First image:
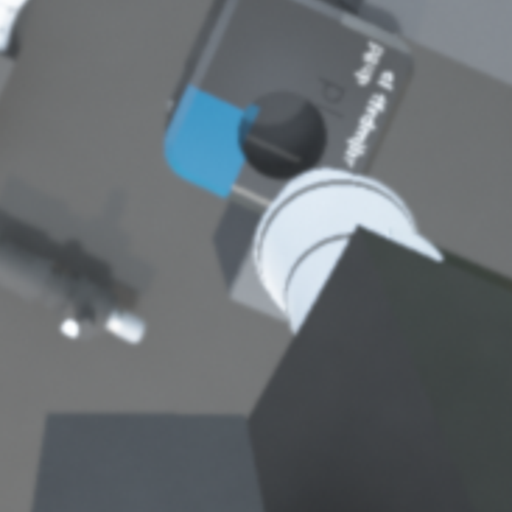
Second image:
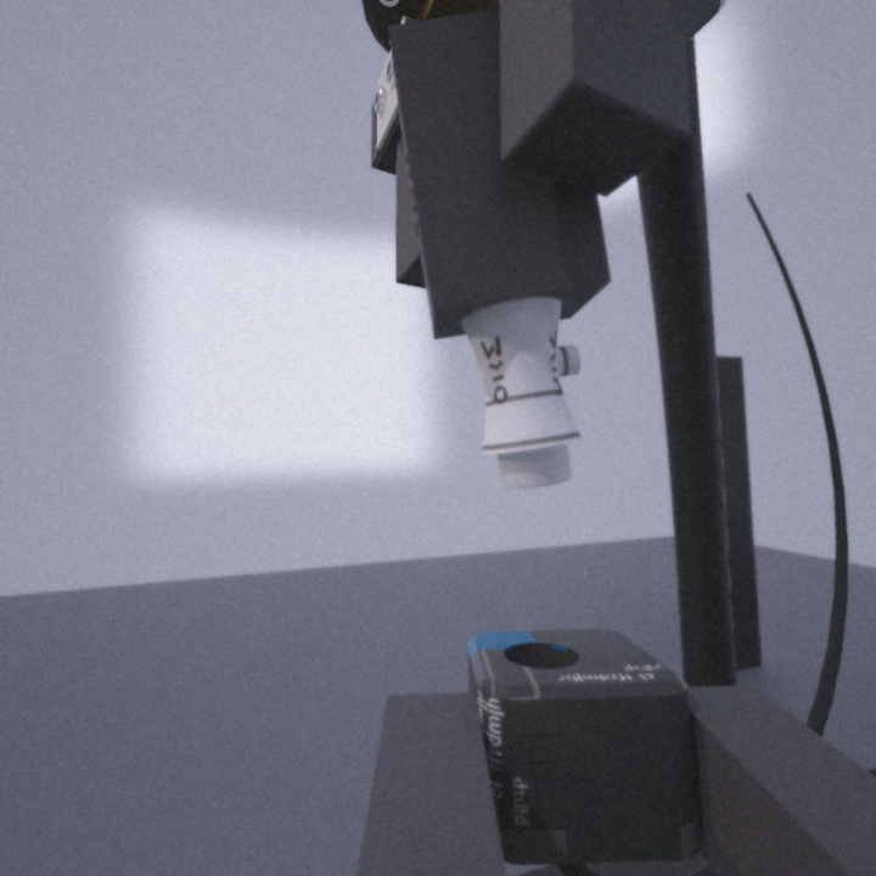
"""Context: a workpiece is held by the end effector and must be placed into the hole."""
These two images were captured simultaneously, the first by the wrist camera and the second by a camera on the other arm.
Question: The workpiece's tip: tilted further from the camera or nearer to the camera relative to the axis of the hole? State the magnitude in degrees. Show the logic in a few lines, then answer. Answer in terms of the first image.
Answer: Tip at (324, 216)
30 mm back along its center line: (394, 416)
If it were straight, that would be at (374, 353)
The difference has a component of 69.7 px further from the camera
At about 12.5 px/mm, that's 69.7 / 12.5 = 5.6 mm
Its back end leans asin(5.6 / 30) = 11° that way, so its tip points nearer to the camera
Answer: 11 degrees nearer

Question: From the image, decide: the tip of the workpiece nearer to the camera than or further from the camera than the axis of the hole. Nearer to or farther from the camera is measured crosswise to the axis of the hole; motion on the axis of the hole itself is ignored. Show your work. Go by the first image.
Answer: The first image: tip at (324, 216), hole at (282, 135)
The second image: tip at (537, 482), hole at (541, 654)
Let g be the gap along the axis, d the offset away from the first image's camera, and s the offset to the right in the first image
s ≈ 1.7 mm
In the first image it looks 9.4 mm out along the axis: 0.29 g + 0.96 d - 0.02 s = 9.4
In the second image it looks 26.2 mm out along the axis: 0.95 g - 0.26 d - 0.18 s = 26.2
Solving: g = 28.3 mm, d = 1.3 mm
Answer: Further
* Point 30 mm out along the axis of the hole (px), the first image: (307, 215)
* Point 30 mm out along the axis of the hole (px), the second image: (532, 473)
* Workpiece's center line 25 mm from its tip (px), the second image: (514, 337)
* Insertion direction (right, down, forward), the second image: [0.02, 0.99, -0.13]
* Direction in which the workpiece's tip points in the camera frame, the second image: [0.15, 0.99, 0.00]
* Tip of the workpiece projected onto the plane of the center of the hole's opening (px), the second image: (545, 659)
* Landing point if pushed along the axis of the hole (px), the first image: (297, 141)

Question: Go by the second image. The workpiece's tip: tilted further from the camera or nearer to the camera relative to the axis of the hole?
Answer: Further

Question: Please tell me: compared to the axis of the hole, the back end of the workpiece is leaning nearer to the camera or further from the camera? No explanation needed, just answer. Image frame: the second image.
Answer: Nearer

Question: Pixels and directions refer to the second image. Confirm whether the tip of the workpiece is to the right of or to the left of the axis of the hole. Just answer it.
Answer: Right

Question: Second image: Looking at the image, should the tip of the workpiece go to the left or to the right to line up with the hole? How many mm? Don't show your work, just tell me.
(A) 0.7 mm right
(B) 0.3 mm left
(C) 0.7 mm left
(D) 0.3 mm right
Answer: C
